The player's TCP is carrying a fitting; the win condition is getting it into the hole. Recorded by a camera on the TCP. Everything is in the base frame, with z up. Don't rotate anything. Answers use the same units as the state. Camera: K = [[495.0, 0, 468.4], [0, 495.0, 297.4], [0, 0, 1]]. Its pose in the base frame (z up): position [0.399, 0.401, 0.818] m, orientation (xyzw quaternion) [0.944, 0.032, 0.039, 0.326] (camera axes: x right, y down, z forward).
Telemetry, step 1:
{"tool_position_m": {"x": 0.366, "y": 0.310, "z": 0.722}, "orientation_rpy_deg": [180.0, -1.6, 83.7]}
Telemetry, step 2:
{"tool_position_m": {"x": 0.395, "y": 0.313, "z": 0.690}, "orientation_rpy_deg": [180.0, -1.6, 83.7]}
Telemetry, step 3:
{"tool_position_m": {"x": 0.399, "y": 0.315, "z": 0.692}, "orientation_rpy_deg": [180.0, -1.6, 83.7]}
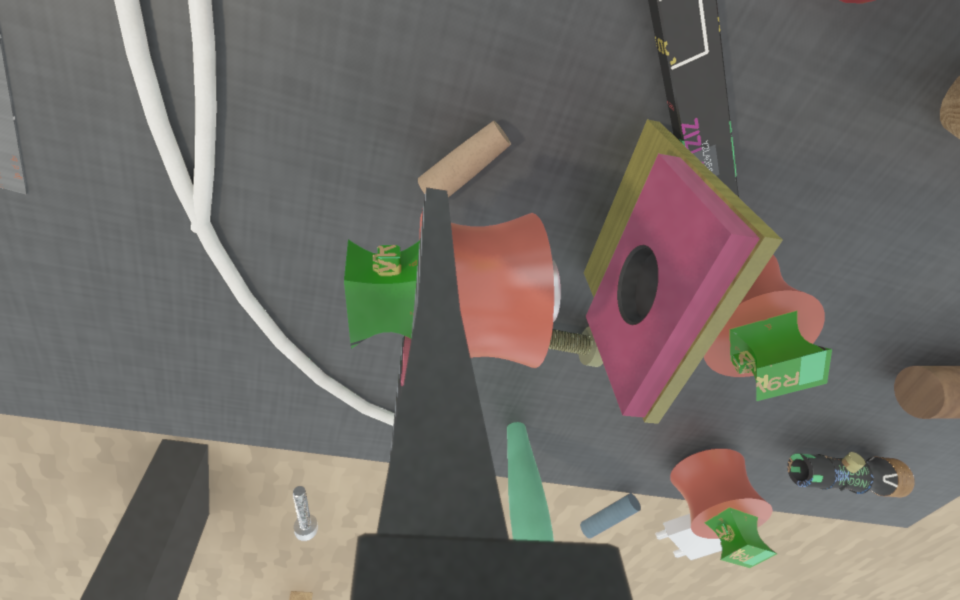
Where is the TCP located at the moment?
{"x": 0.399, "y": 0.315, "z": 0.692}
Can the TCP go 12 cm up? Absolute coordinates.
{"x": 0.399, "y": 0.315, "z": 0.812}
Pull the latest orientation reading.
[180.0, -1.6, 83.7]
